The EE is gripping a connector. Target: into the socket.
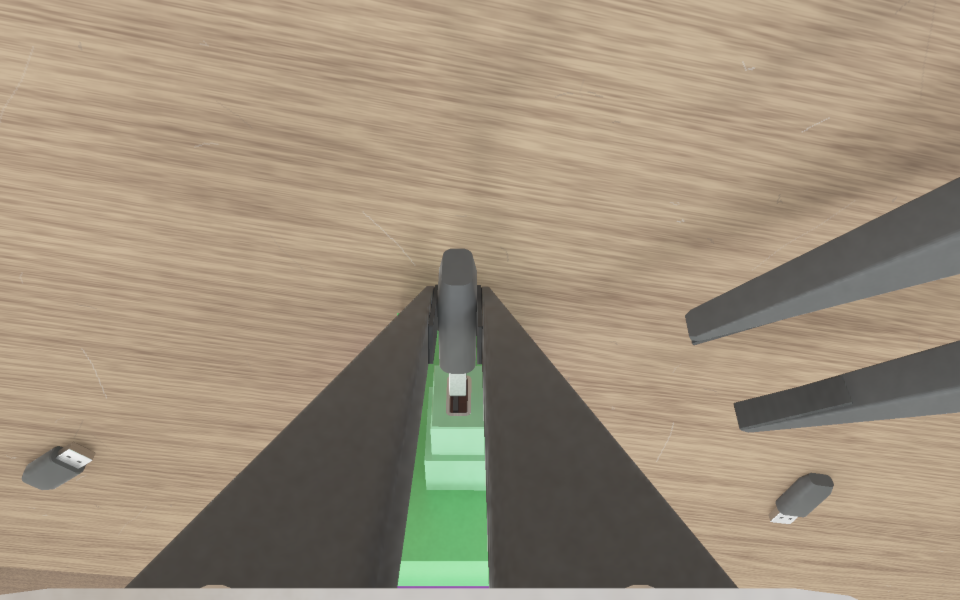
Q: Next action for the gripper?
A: It's lined up and straight, so guide it straight in.
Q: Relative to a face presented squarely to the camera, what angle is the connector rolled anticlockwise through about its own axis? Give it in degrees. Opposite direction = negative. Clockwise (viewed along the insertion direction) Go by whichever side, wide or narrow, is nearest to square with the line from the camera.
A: -1
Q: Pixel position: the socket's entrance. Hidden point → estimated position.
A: (458, 395)
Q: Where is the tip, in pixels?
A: (458, 378)
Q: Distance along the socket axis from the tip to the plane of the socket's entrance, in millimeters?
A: 7 mm
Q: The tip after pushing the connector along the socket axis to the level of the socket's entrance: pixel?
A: (458, 394)
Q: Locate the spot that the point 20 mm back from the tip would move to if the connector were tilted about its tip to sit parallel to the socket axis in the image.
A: (457, 329)
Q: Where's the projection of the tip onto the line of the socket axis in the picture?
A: (458, 379)
